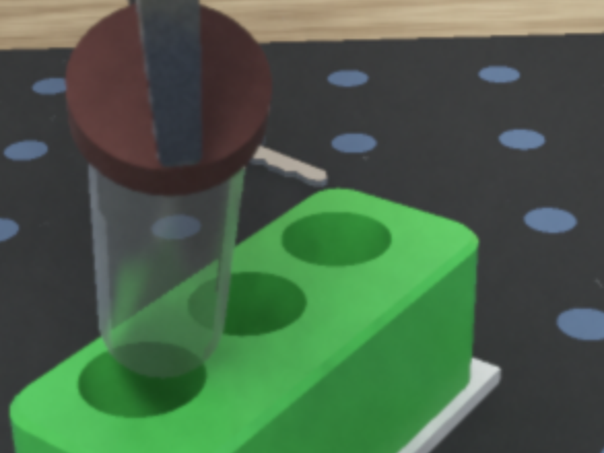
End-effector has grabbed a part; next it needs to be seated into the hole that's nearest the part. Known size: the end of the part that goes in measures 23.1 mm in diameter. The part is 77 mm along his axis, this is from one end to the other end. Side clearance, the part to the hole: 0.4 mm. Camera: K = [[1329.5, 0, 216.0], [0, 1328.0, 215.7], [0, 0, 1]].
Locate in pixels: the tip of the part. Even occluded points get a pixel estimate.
(161, 321)
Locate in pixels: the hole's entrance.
(142, 378)
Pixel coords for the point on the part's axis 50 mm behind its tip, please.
(165, 184)
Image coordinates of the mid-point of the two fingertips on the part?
(167, 122)
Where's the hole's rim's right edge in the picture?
(206, 372)
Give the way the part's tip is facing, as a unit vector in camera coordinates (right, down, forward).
[-0.05, 0.49, 0.87]
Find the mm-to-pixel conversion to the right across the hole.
5.5
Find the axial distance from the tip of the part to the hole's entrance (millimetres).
8.2 mm
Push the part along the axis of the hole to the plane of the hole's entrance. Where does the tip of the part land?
(164, 357)
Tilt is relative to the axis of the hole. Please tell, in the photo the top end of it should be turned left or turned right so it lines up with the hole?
left
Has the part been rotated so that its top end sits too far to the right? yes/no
yes
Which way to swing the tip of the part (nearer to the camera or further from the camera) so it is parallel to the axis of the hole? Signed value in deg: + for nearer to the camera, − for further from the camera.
32.6
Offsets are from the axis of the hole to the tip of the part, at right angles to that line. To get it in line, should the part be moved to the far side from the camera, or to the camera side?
To the camera side, 5.9 mm.
